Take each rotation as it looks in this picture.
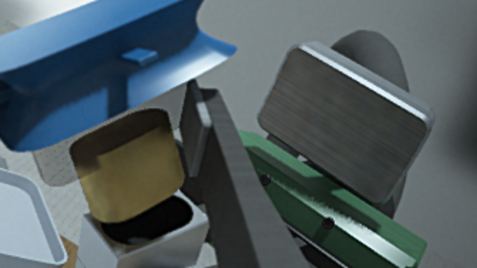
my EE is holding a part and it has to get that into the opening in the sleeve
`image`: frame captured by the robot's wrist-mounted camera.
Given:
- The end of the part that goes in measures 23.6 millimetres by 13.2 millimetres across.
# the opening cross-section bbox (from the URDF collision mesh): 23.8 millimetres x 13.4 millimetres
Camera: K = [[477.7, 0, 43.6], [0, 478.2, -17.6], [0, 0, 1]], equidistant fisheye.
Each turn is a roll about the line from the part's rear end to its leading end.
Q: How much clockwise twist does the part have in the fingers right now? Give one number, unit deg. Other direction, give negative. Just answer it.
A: -26
